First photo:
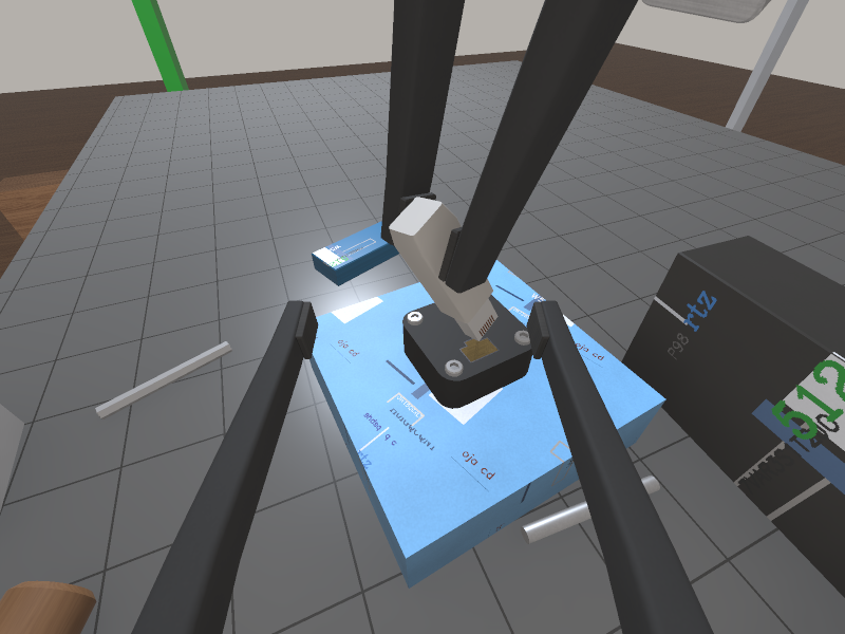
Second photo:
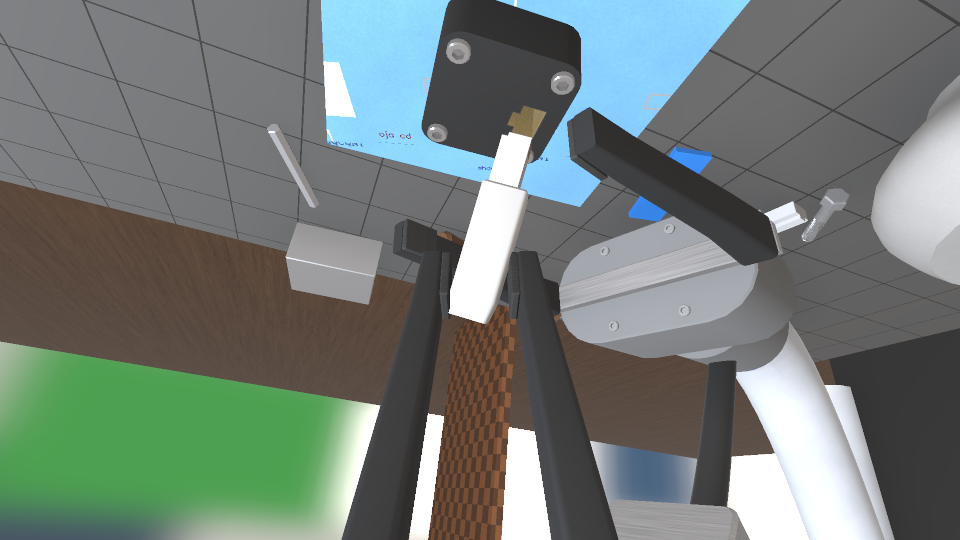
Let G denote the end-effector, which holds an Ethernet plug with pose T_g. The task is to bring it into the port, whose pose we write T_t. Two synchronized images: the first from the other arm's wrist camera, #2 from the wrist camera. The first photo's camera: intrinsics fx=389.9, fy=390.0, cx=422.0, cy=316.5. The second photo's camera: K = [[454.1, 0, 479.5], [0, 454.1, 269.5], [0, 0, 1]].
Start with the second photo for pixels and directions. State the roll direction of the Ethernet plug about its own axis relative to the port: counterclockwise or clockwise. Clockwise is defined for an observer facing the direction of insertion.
Counterclockwise

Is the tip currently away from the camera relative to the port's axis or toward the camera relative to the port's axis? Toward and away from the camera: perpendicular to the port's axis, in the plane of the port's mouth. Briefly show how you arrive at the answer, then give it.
The second photo: tip at (520, 141), port at (528, 123)
The first photo: tip at (481, 325), port at (479, 349)
Let g be the gap along the axis, d the offset away from the second photo's camera, and s the offset to the right in the second photo
s ≈ -1.8 mm
In the second photo it looks 5.1 mm out along the axis: 0.7 g + 0.72 d + 0.01 s = 5.1
In the first photo it looks 8.6 mm out along the axis: 0.68 g - 0.62 d - 0.39 s = 8.6
Solving: g = 9.6 mm, d = -2.2 mm
So: Toward

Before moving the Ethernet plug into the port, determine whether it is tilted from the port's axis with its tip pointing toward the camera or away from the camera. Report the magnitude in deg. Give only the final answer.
25 degrees toward

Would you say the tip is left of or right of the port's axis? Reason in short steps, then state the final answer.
Tip at (520, 141), port at (528, 123)
Gap along the axis ≈ 9.6 mm
Pushed straight in, it lands at (522, 117)
Its miss has a component of 5.9 px left
Scale that way ≈ 3.3 px/mm
Offset = 5.9 / 3.3 = 1.8 mm
So: Left

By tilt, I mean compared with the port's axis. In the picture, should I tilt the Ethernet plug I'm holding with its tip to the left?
Yes

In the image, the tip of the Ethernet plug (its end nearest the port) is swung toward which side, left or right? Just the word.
right
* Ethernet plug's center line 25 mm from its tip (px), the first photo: (455, 282)
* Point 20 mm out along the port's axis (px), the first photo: (485, 309)
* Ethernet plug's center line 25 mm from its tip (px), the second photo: (496, 223)
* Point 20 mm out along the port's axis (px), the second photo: (524, 174)
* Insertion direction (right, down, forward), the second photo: [0.10, -0.88, 0.46]
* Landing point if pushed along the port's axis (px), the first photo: (479, 344)

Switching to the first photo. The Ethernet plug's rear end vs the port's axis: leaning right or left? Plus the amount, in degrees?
23 degrees left

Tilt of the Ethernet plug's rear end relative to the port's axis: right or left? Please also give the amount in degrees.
23 degrees left
